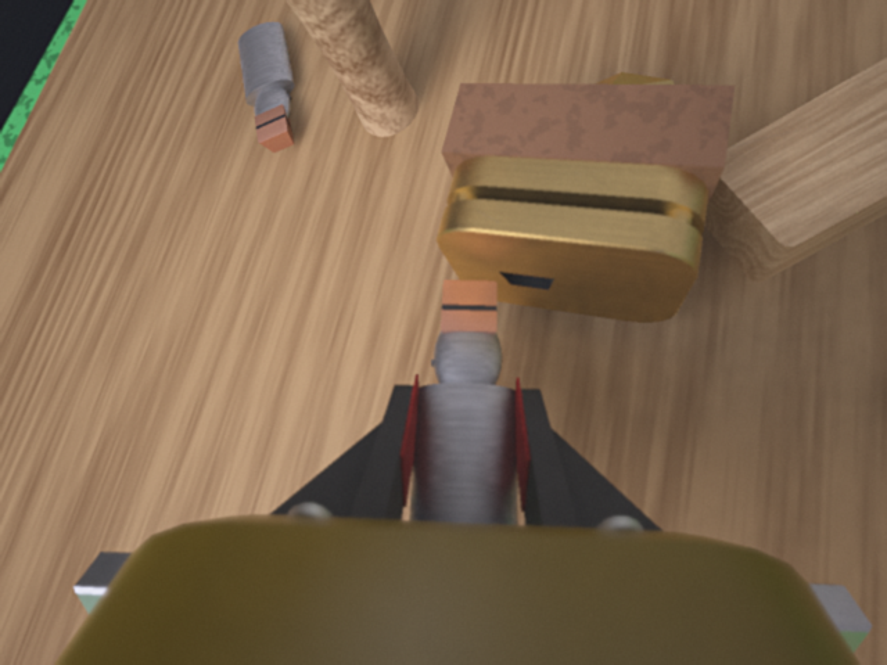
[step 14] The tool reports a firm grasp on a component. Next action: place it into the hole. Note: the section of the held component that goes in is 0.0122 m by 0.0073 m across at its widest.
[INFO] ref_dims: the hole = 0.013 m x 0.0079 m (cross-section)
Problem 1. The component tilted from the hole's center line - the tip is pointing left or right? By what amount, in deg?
11° left
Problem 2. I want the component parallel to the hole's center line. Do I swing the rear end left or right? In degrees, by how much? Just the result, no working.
11° left
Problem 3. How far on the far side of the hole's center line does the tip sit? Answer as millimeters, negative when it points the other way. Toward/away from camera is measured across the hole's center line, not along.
+1
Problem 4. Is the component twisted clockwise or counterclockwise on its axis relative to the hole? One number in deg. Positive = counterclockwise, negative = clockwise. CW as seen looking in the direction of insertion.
-12
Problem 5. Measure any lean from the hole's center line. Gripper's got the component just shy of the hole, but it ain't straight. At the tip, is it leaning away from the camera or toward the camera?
Away
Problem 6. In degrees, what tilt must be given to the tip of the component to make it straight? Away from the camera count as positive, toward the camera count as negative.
-12°
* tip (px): [469, 288]
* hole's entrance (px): [527, 281]
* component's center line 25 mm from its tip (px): [466, 389]
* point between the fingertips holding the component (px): [466, 399]
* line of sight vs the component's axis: 60°
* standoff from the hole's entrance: 5 mm
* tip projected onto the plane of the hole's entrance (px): [474, 270]
